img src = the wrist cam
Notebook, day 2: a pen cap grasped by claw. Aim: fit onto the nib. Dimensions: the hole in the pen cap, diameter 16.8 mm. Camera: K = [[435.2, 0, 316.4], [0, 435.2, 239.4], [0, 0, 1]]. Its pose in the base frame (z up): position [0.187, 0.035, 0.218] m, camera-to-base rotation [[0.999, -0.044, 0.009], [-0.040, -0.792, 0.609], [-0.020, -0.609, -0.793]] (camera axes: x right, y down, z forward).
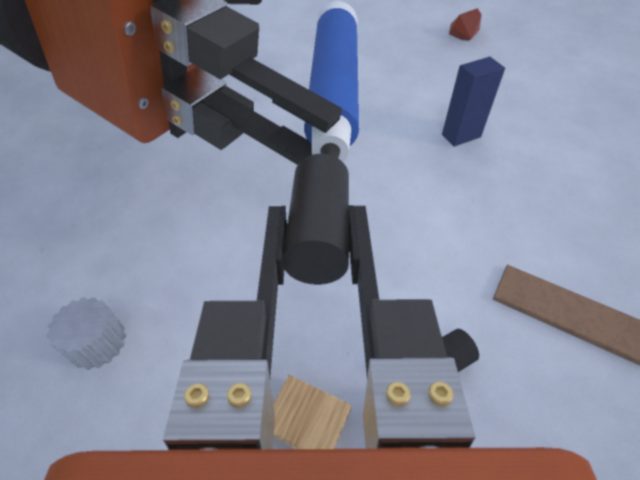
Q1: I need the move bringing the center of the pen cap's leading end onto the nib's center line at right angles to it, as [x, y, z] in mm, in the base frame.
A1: [2.5, -0.3, -1.4]
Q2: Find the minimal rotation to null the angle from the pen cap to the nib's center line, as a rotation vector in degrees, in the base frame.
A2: [2, 0, 0]
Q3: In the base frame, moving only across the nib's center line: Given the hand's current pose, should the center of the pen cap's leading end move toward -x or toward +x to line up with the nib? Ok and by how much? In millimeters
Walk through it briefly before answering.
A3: Move to the right ≈ 2.6 mm, along [0.99, -0.09, -0.05]
Move further from the camera ≈ 1.3 mm, along [-0.06, -0.07, -1.00]
x: 2.6 × 0.99 + 1.3 × -0.06 = 2.5 mm
Final answer: +x, 2.5 mm
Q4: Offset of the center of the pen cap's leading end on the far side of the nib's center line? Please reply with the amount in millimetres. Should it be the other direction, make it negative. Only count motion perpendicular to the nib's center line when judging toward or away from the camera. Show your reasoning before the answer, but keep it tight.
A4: Leading end at x=321, y=175, nib at x=329, y=166
Gap along the axis ≈ 7.2 mm
Pushed straight on, it lands at x=322, y=163
Its miss has a component of 2.8 px nearer to the camera
Scale that way ≈ 2.18 px/mm
Offset = 2.8 / 2.18 = 1.3 mm
Final answer: -1.3
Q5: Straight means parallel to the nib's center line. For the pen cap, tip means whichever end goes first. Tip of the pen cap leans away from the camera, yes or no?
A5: Yes
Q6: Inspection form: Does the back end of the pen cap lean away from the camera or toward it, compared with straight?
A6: The back end leans 2° toward the camera.
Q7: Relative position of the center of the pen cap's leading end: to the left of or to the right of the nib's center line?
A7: Left
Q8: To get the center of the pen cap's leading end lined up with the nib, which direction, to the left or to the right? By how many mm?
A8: Right, 2.6 mm
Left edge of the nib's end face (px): x=323, y=166
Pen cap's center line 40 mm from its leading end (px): x=315, y=260
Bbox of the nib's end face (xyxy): [323, 161, 335, 171]
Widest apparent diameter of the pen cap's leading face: 55 px
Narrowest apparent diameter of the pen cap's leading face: 44 px
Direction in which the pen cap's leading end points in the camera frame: [0.05, -0.72, 0.70]
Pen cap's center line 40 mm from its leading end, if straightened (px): x=315, y=263
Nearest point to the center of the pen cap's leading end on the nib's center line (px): x=328, y=179
